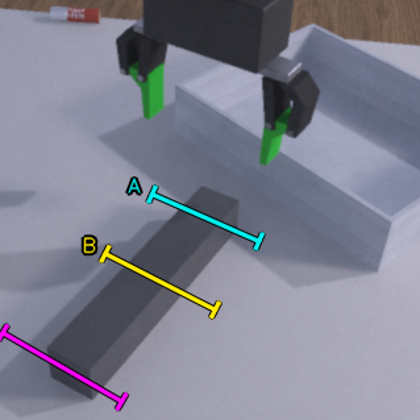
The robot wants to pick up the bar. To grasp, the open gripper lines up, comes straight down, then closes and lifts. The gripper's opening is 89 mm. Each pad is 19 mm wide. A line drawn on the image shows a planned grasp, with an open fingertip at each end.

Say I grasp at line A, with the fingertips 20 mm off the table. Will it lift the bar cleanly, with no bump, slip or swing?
Yes
